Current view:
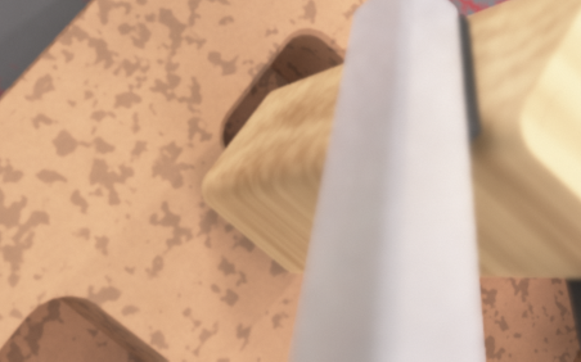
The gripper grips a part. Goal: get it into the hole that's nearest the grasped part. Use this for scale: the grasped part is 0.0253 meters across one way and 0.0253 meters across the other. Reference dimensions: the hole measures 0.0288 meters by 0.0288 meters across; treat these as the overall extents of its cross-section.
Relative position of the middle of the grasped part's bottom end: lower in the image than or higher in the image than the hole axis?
Lower
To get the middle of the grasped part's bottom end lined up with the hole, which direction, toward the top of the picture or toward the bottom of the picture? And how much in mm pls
Up, 8 mm
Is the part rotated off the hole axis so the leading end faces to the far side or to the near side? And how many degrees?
0°
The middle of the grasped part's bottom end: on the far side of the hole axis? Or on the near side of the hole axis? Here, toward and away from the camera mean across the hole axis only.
Near side
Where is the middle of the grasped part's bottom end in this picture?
(290, 179)
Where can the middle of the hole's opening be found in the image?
(317, 128)
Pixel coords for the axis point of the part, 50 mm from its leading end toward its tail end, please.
(428, 154)
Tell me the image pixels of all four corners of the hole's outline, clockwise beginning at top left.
(305, 21), (412, 118), (330, 240), (212, 139)
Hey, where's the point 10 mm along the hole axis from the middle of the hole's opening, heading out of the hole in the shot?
(340, 122)
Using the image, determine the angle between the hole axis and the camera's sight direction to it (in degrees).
25°
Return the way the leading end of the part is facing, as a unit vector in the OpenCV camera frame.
[-0.49, 0.23, 0.84]
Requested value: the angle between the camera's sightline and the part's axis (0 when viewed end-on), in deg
23°
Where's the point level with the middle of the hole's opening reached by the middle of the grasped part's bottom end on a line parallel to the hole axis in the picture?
(284, 180)
